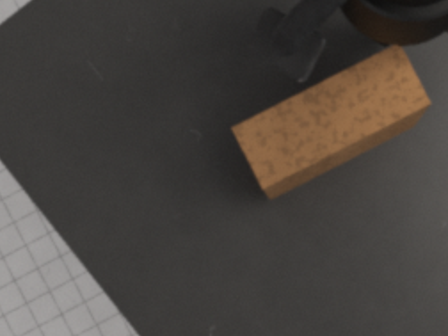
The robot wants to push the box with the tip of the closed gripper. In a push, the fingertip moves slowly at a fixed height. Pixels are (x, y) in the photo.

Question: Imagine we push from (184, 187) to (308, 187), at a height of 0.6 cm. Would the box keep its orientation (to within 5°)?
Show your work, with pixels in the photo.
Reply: In the photo, it goes mostly right.
The center of mass is at (330, 127). Projected to the push's height, it's at (329, 135).
The push's line passes below the center of mass.
Pushing right, below the center of mass, turns it counterclockwise.
Answer: No
